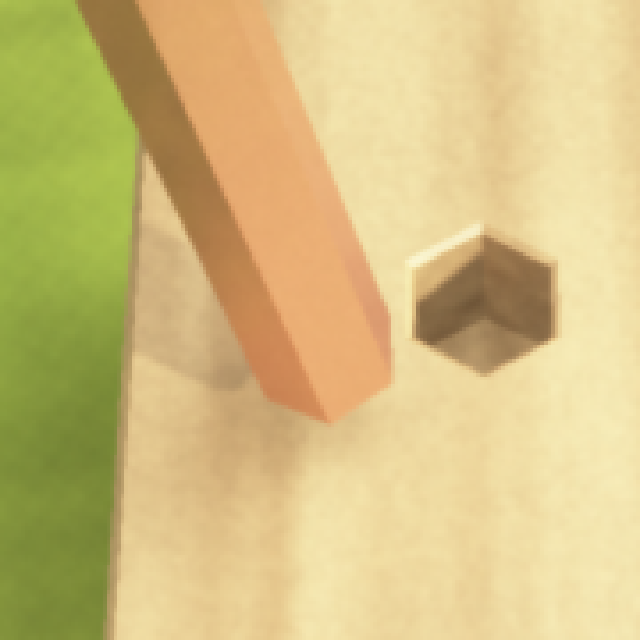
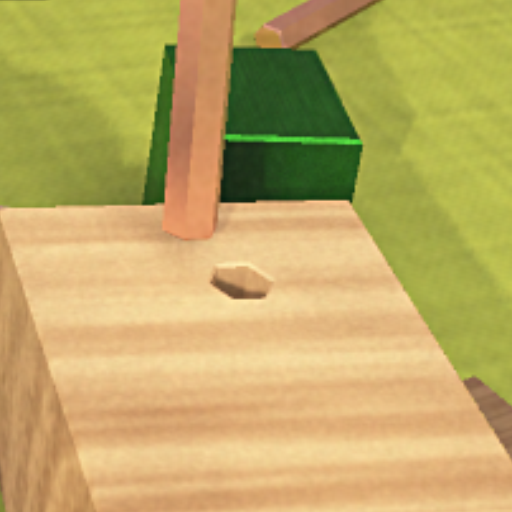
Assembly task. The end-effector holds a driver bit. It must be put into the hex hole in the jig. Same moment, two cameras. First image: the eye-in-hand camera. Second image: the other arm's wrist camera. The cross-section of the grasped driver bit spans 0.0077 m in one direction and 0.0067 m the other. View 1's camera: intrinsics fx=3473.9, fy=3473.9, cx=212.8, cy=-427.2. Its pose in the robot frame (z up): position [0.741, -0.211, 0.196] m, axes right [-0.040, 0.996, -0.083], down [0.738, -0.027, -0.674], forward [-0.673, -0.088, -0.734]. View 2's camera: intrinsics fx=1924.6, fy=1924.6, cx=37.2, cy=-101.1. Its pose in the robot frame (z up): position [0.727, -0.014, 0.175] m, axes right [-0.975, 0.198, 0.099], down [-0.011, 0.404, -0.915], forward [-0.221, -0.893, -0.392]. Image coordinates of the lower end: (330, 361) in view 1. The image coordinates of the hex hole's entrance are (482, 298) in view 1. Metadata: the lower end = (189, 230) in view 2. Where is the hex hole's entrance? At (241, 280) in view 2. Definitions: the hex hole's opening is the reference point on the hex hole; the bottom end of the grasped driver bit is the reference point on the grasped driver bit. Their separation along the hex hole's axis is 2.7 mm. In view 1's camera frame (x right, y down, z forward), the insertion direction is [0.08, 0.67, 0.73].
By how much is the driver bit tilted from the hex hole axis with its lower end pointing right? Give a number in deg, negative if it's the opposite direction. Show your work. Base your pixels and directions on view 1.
Lower end at (330, 361)
30 mm back along its center line: (186, 37)
If it were straight, that would be at (292, 27)
The difference has a component of 106.9 px left
At about 21.95 px/mm, that's 106.9 / 21.95 = 4.9 mm
Its back end leans asin(4.9 / 30) = 9° that way, so its lower end points right
Answer: 9
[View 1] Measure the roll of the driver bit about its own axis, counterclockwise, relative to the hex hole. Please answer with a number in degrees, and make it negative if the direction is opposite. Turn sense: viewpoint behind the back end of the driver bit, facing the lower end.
2
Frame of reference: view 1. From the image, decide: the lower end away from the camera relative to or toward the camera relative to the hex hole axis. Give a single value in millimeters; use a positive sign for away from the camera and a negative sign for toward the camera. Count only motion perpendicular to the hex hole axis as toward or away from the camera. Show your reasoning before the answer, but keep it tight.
View 1: lower end at (330, 361), hex hole at (482, 298)
View 2: lower end at (189, 230), hex hole at (241, 280)
Let g be the gap along the axis, d the offset away from view 1's camera, and s the offset to the right in view 1
s ≈ -8.2 mm
In view 1 it looks -2.9 mm out along the axis: 0.51 g + 0.86 d + 0.04 s = -2.9
In view 2 it looks 5.1 mm out along the axis: 0.84 g + 0.25 d - 0.49 s = 5.1
Solving: g = 2.6 mm, d = -4.6 mm
Answer: -4.6
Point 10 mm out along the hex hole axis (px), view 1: (477, 196)
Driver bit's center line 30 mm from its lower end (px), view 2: (207, 16)
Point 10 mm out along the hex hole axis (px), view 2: (252, 215)
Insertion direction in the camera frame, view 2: [-0.10, 0.91, 0.39]
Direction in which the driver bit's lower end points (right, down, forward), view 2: [-0.06, 0.97, 0.24]
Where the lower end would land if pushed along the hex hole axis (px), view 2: (186, 247)
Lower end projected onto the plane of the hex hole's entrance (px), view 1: (333, 388)
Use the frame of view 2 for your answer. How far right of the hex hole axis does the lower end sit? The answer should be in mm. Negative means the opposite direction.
-7.8
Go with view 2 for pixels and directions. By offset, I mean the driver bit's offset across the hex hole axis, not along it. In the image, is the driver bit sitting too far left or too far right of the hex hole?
Left
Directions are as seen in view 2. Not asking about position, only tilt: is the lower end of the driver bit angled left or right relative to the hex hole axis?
Right
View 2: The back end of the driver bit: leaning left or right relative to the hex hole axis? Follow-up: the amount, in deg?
Left, 4°
